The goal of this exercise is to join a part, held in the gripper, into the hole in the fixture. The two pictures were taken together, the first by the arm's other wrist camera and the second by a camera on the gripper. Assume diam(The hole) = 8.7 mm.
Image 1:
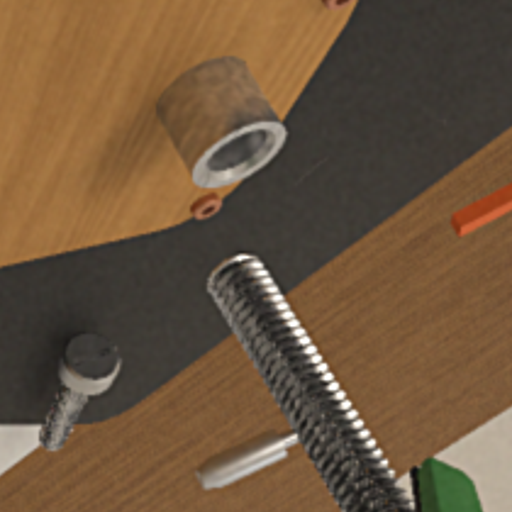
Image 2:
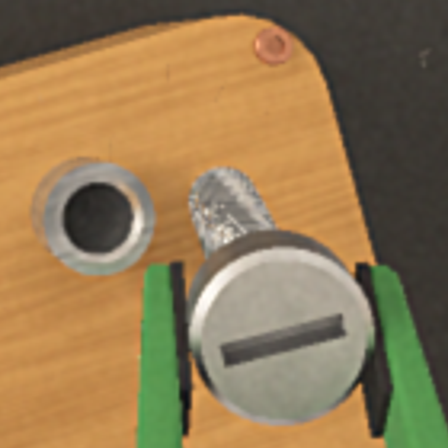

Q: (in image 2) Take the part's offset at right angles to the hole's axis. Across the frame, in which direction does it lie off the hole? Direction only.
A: right

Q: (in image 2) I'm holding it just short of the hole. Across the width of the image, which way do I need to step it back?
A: To the left.

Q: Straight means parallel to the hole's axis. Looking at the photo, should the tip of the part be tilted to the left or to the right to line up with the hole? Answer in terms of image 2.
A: To the left.

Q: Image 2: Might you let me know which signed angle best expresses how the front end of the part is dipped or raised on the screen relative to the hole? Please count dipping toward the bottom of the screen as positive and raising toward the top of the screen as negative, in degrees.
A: -8°

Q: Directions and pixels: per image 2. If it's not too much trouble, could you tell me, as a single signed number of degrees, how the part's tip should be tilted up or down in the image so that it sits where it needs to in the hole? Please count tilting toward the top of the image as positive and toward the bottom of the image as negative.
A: -8°

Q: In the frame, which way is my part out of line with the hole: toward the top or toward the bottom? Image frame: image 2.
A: top

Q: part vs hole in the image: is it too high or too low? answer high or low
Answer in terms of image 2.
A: high

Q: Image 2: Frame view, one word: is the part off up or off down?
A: up
